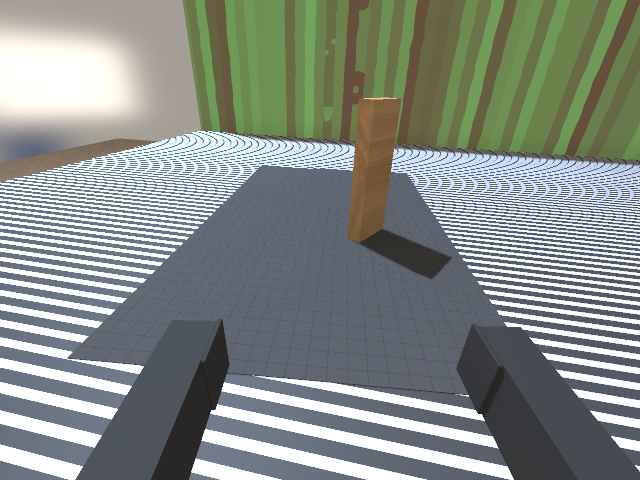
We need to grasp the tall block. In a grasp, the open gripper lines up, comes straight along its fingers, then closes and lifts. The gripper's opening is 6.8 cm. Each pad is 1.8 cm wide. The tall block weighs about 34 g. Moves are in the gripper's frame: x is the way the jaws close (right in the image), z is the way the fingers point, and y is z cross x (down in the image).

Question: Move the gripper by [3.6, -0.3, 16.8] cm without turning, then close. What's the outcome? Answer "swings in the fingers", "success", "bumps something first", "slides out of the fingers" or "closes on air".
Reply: slides out of the fingers

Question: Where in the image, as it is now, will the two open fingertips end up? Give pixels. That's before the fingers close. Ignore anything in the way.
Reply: [330, 173] and [417, 176]
